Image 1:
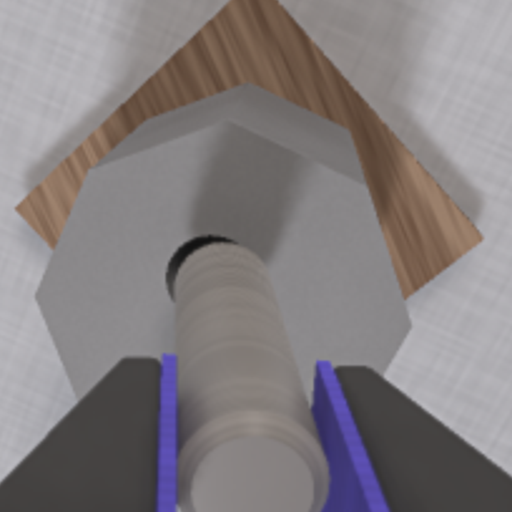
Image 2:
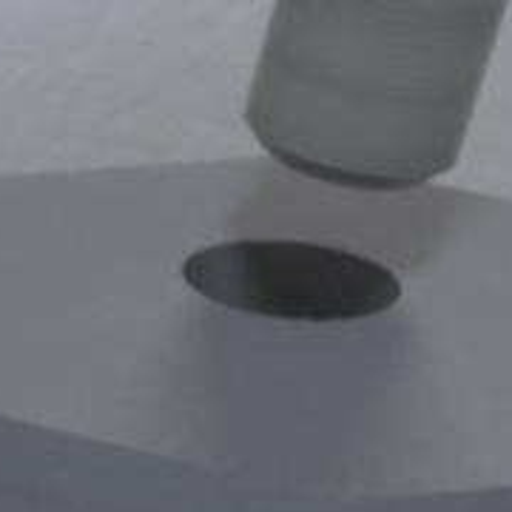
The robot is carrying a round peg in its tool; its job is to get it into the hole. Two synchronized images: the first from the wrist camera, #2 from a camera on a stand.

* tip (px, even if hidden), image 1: (222, 286)
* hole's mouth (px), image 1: (211, 279)
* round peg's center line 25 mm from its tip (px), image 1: (232, 353)
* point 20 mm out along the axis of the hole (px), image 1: (197, 324)
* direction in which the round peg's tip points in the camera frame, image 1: [0.04, -0.30, 0.95]
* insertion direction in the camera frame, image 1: [0.17, -0.29, 0.94]
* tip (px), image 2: (342, 157)
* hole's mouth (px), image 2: (290, 279)
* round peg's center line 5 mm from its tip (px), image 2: (364, 84)
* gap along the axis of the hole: 7.9 mm
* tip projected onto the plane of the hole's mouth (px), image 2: (324, 272)
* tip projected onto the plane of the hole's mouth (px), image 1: (226, 270)
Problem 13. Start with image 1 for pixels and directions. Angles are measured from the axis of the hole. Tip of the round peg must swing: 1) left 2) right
2
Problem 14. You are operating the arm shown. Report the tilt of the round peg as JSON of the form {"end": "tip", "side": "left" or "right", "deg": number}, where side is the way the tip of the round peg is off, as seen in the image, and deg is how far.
{"end": "tip", "side": "left", "deg": 7.2}
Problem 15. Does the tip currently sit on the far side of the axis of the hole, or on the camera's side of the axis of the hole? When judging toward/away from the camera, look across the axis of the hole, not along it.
camera's side
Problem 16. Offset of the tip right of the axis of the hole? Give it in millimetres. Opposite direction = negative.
+1.8
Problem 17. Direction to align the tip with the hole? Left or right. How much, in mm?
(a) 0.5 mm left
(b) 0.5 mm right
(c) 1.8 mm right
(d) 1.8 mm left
d
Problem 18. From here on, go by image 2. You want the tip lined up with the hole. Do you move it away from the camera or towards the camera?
towards
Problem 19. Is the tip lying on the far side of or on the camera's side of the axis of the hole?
far side
